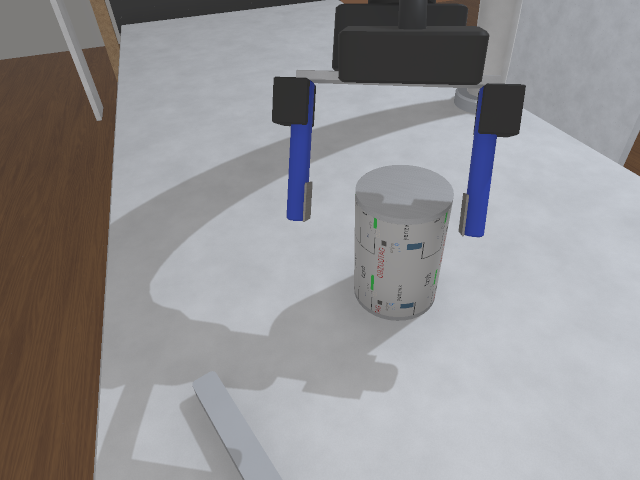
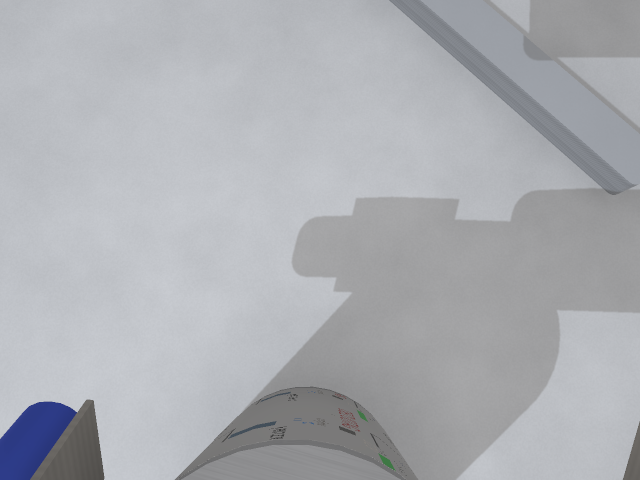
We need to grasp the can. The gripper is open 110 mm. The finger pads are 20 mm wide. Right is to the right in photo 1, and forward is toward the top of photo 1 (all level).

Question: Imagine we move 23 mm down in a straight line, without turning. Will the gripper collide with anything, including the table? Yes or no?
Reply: No
